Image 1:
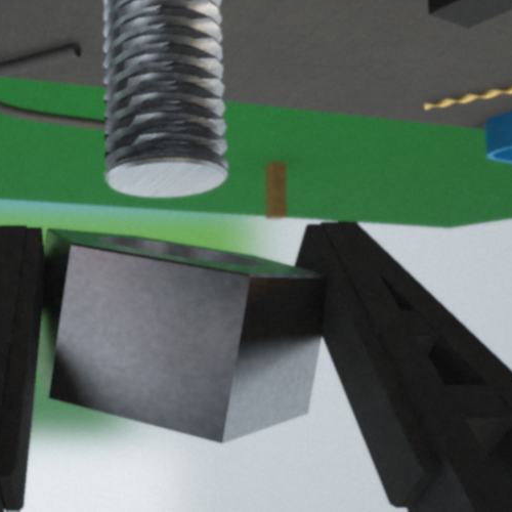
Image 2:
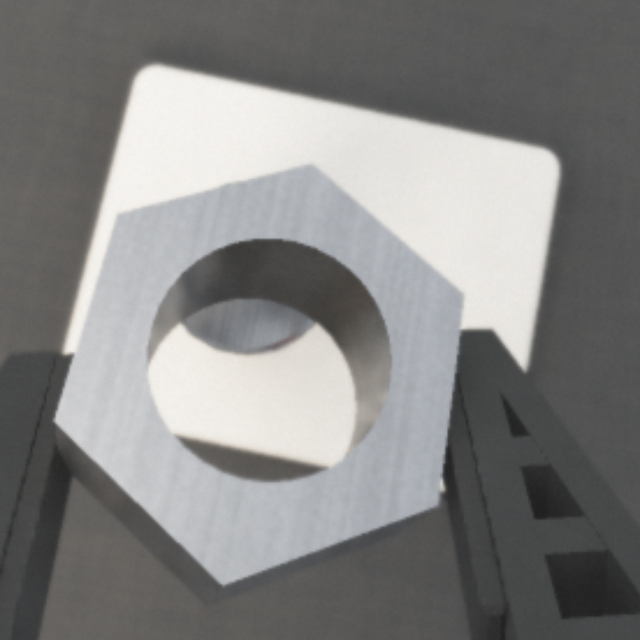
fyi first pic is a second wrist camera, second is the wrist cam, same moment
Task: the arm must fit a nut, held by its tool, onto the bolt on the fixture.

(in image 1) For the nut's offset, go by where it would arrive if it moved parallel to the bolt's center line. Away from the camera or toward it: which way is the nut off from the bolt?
toward
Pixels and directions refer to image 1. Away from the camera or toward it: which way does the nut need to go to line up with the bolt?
away
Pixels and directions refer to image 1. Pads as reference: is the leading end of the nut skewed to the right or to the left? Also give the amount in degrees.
right, 9 degrees
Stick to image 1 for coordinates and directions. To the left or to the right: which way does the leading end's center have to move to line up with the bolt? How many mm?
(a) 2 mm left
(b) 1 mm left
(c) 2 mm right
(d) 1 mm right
a
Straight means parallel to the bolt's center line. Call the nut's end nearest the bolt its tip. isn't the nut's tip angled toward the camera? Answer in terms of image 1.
yes
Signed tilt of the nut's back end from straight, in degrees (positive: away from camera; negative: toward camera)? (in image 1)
+15°
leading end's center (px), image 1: x=179, y=250
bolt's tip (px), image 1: x=165, y=181
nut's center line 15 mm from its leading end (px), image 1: x=161, y=363
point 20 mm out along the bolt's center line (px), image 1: x=168, y=308
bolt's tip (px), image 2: x=248, y=264
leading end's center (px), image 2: x=250, y=402
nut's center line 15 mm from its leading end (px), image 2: x=268, y=360
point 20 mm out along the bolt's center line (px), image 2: x=241, y=250
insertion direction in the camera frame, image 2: [-0.06, 0.24, 0.97]
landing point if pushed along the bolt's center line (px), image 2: x=253, y=397
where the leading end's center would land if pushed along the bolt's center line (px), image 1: x=176, y=149
